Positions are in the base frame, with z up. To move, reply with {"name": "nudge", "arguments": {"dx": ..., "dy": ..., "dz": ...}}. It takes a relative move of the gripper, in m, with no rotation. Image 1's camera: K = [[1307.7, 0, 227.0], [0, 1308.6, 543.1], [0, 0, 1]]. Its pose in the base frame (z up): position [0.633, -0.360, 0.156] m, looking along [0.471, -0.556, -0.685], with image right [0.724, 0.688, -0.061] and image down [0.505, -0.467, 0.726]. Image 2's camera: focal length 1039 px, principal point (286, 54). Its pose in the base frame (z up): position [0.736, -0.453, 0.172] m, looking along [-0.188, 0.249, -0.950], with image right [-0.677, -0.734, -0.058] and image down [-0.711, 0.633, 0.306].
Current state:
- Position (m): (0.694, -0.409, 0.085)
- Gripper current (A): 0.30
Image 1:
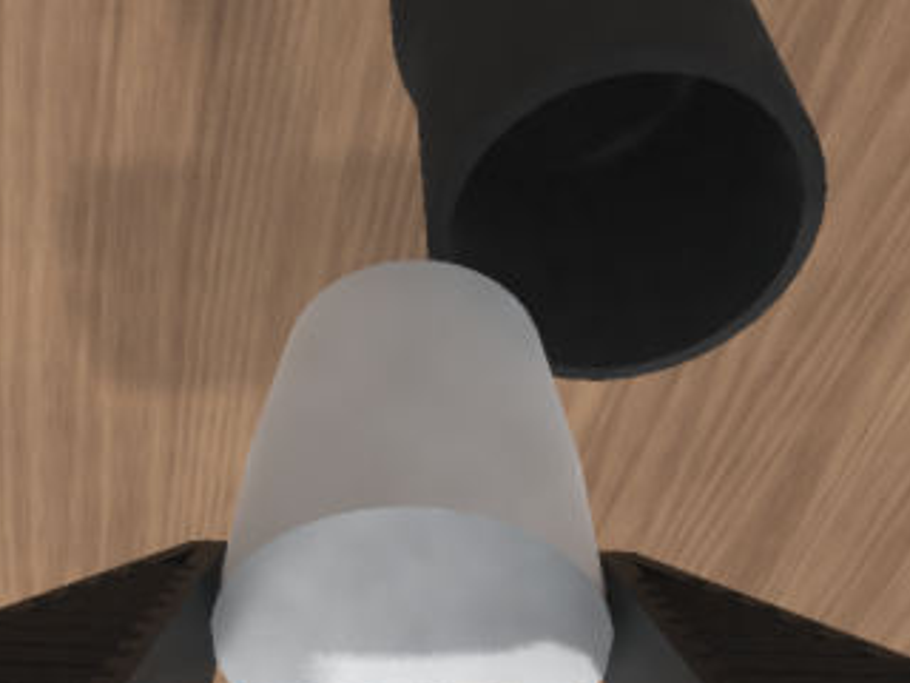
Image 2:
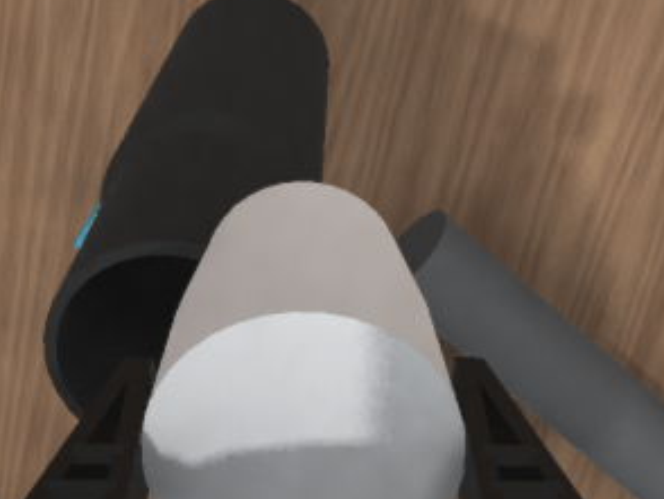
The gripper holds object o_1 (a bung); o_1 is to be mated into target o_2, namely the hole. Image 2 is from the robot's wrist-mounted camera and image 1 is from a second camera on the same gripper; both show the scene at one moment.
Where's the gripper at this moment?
(0.694, -0.409, 0.085)
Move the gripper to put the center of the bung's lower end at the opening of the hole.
{"name": "nudge", "arguments": {"dx": 0.002, "dy": 0.021, "dz": -0.001}}
